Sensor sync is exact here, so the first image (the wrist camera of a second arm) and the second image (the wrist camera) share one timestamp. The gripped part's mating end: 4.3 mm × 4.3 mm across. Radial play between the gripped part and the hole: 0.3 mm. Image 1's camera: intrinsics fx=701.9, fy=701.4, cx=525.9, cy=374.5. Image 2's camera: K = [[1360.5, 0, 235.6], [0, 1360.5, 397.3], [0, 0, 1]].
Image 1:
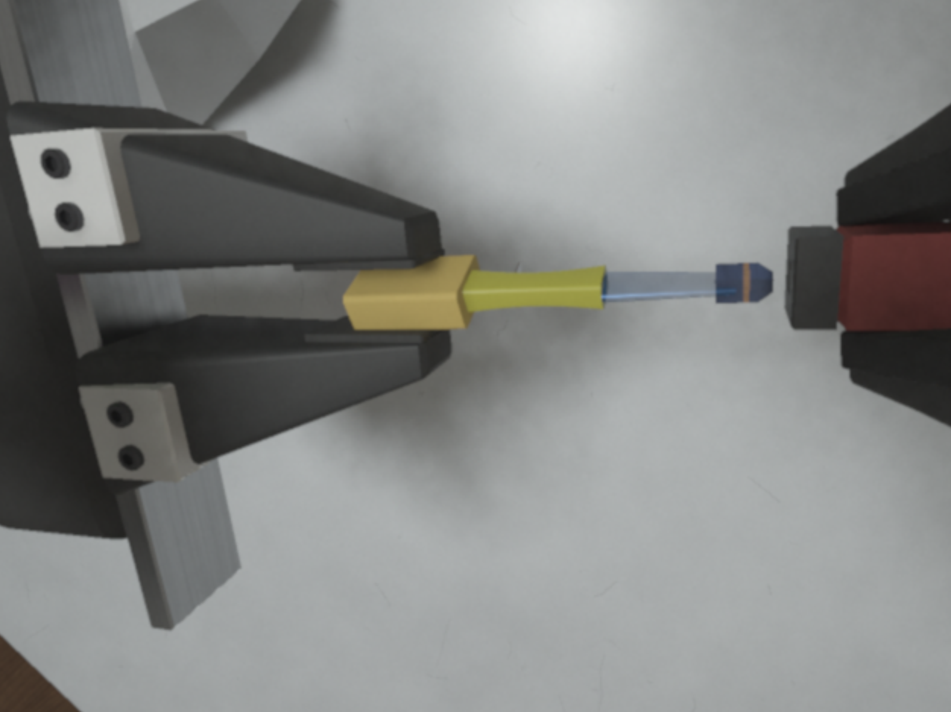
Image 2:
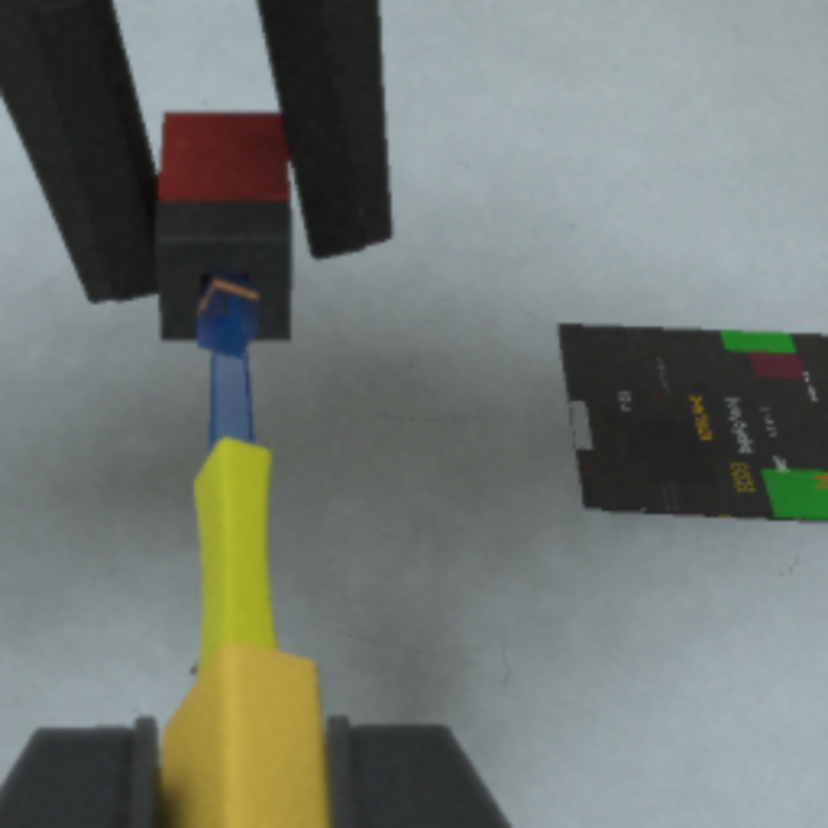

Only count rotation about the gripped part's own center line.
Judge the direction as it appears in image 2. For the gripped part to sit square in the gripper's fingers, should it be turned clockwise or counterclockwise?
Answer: counterclockwise
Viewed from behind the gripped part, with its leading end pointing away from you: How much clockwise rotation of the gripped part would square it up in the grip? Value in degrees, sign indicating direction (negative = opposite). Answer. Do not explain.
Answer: -24
